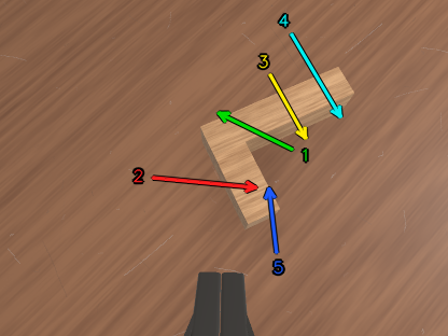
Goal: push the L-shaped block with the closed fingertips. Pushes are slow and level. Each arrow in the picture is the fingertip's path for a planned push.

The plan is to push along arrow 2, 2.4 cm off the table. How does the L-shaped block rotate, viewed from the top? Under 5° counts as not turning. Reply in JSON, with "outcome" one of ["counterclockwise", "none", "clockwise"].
{"outcome": "counterclockwise"}

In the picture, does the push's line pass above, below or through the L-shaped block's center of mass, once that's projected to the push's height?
Below it

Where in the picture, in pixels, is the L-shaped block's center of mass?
(265, 139)

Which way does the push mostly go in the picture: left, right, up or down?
right

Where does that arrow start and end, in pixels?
From (153, 177) to (255, 187)
